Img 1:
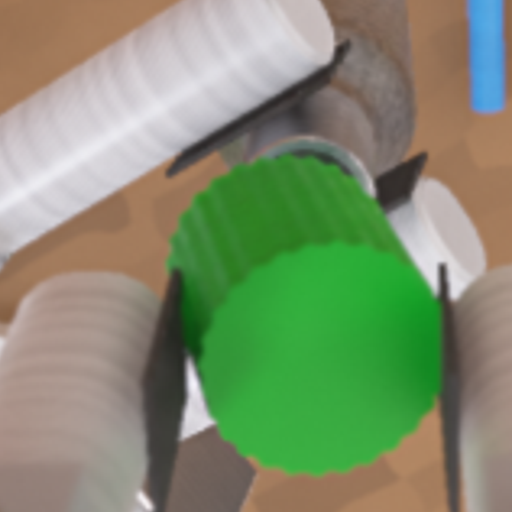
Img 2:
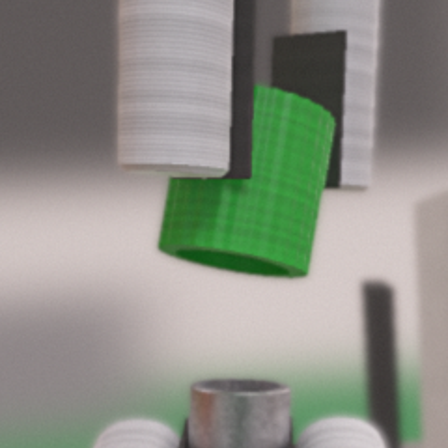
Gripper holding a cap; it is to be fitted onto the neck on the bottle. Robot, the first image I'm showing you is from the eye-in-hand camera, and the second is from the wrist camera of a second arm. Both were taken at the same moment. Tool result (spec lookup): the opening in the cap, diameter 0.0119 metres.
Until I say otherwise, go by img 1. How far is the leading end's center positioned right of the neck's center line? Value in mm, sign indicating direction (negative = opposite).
-1

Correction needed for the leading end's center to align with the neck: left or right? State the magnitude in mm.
1 mm right

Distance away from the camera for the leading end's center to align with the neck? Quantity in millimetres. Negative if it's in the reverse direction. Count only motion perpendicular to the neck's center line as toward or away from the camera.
0
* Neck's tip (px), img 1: [305, 203]
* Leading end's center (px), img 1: [279, 262]
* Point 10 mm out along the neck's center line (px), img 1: [300, 252]
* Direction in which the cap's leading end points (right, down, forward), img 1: [-0.24, -0.36, 0.90]
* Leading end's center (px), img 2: [232, 262]
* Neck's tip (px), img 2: [240, 384]
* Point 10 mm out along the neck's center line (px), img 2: [243, 289]
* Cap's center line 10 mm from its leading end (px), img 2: [249, 167]
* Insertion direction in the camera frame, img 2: [-0.04, 0.99, 0.14]
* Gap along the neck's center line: 13 mm
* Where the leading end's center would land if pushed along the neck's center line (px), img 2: [229, 385]
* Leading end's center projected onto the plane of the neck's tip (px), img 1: [286, 198]
